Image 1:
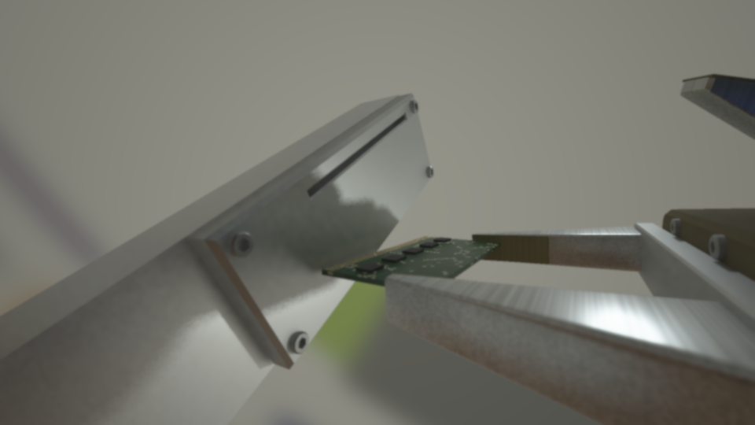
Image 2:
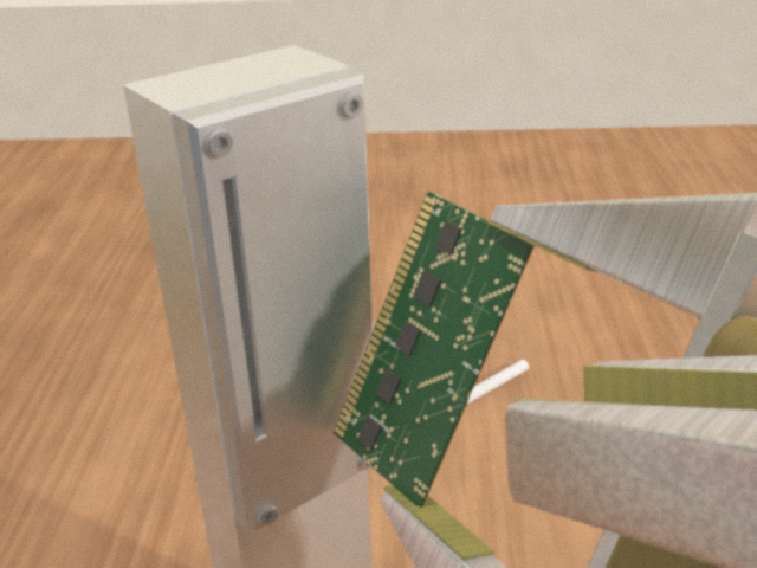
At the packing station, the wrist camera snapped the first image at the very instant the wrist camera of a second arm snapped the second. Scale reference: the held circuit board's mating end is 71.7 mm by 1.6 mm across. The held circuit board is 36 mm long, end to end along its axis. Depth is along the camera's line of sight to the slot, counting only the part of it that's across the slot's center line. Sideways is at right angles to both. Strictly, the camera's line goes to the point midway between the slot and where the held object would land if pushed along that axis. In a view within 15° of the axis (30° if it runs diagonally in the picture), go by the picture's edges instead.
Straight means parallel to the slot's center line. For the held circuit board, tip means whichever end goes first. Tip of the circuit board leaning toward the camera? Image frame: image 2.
Yes
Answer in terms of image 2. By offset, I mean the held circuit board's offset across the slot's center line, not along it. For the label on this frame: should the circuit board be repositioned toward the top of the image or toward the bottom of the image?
Bottom
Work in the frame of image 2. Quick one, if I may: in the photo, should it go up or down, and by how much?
Down, 20.7 mm
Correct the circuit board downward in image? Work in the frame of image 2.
Yes
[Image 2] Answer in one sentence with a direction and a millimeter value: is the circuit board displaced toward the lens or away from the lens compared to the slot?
It is displaced 35.1 mm away from the lens.
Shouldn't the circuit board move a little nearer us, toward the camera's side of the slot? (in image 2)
Yes
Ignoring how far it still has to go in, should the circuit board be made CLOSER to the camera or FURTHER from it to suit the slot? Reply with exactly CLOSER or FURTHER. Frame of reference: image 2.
CLOSER
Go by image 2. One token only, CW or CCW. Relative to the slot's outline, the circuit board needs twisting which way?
CCW
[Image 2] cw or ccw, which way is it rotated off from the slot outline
cw
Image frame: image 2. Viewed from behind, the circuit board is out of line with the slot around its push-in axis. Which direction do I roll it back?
Counterclockwise
